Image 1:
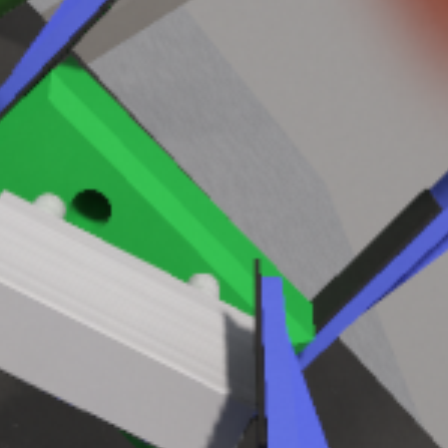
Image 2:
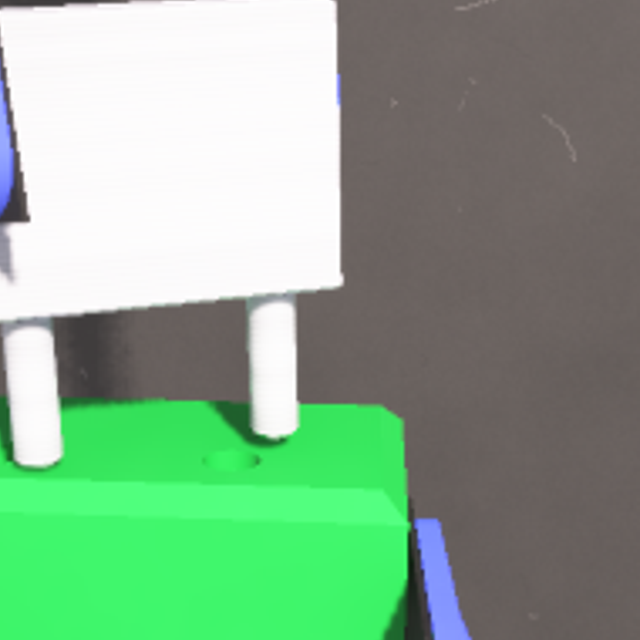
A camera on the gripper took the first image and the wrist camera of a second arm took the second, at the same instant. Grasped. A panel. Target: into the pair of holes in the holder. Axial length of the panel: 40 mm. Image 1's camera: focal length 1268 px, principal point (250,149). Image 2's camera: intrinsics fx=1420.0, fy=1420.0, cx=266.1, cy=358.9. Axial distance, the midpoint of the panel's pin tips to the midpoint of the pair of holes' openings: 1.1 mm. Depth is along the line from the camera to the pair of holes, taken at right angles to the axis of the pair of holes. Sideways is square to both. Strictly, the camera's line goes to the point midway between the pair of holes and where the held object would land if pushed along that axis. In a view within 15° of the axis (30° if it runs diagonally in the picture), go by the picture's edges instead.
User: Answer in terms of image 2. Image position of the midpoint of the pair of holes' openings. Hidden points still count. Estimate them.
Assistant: (113,456)
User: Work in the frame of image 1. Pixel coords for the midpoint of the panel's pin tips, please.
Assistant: (126,248)
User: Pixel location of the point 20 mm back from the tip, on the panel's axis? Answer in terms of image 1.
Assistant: (111,301)
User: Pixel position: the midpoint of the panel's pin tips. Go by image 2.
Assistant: (159,447)
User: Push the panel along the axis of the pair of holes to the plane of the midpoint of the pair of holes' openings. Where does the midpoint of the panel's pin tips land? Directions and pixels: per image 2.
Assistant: (159,458)
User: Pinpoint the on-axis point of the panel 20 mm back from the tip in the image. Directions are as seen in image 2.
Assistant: (146,237)
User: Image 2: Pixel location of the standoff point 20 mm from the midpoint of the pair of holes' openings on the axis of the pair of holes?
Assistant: (107,247)
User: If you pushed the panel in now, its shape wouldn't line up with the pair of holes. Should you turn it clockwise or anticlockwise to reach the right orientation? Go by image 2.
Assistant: Turn it clockwise.
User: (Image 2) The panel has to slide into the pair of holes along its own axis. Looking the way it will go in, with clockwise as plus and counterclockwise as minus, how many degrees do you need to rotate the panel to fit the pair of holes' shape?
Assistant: +18°
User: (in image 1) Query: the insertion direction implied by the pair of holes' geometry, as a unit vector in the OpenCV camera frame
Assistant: [0.04, -0.22, 0.98]
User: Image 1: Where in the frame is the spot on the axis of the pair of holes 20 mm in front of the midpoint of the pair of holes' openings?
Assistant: (130,323)
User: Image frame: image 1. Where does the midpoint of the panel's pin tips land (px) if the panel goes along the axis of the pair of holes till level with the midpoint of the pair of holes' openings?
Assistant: (127,246)
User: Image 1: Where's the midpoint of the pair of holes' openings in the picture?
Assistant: (150,270)
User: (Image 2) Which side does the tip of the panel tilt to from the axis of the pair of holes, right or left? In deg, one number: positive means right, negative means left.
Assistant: +2
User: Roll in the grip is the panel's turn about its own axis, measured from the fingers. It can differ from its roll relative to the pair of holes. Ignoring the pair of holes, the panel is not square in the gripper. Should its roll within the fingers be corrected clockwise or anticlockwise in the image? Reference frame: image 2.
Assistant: Anticlockwise
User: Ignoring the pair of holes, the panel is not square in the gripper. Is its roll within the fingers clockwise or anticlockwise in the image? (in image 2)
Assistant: Clockwise
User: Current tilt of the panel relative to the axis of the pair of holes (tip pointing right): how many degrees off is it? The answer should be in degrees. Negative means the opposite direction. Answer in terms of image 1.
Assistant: -3
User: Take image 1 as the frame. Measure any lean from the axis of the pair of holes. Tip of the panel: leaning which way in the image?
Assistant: Left
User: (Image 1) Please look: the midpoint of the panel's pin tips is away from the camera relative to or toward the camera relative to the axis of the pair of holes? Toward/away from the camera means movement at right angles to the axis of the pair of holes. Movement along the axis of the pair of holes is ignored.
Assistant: toward
